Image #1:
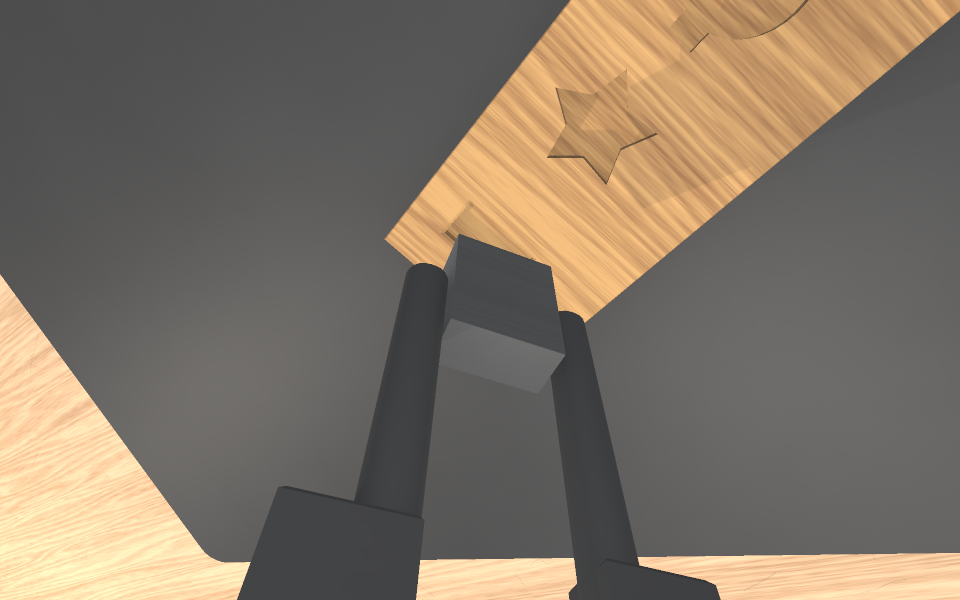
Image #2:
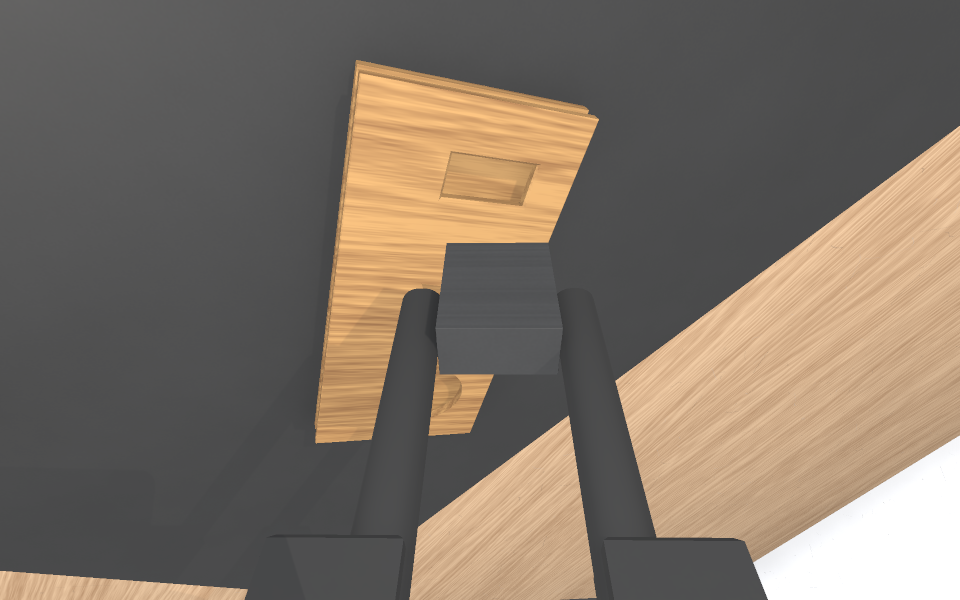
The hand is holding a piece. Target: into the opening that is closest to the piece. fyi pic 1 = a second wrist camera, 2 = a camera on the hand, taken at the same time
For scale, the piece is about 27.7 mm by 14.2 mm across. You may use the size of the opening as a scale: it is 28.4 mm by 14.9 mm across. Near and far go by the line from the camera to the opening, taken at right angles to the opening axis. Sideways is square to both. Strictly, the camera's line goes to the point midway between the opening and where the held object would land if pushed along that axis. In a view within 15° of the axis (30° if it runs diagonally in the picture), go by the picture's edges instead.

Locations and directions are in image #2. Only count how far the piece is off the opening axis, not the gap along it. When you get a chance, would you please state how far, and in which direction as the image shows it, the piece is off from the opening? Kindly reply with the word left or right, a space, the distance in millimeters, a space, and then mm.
left 9.4 mm
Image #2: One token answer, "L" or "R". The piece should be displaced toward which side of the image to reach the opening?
R
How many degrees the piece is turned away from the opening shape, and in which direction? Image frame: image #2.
16° counterclockwise
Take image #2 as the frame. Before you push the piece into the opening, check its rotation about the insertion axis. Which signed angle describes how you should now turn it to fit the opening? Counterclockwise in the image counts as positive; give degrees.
-16°
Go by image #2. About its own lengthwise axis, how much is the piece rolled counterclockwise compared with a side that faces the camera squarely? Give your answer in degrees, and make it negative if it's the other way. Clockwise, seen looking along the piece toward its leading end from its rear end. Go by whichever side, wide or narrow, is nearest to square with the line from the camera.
-1
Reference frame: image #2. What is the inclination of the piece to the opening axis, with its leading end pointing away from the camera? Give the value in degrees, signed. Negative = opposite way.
11
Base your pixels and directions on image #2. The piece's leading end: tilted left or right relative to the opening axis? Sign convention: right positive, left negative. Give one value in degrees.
13
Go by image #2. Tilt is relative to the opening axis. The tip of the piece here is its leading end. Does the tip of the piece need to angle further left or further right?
Further left
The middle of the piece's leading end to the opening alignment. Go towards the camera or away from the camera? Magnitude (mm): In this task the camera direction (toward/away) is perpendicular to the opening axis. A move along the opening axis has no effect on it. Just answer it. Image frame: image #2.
5.0 mm towards
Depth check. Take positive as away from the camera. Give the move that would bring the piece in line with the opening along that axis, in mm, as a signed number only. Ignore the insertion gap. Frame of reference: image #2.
-5.0
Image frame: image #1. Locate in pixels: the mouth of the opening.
[487, 246]
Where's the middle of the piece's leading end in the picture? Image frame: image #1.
[495, 269]
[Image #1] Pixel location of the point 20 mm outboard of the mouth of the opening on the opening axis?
[473, 268]
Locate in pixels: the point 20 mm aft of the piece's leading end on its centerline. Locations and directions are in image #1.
[496, 314]
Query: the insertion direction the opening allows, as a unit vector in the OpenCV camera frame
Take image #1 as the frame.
[0.24, -0.44, 0.86]
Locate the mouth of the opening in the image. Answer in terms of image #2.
[490, 182]
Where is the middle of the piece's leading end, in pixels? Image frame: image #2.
[497, 264]
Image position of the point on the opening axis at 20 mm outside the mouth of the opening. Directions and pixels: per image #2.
[509, 215]
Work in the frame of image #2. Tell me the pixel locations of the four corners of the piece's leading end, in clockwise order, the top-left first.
[446, 242], [548, 242], [544, 284], [449, 284]
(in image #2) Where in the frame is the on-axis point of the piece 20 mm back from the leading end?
[497, 308]
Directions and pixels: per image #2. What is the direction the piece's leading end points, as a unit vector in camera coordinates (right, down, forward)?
[0.02, -0.61, 0.79]
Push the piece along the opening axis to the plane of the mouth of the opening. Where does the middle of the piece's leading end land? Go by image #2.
[470, 208]
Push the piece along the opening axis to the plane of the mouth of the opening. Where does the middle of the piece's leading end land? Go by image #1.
[515, 234]
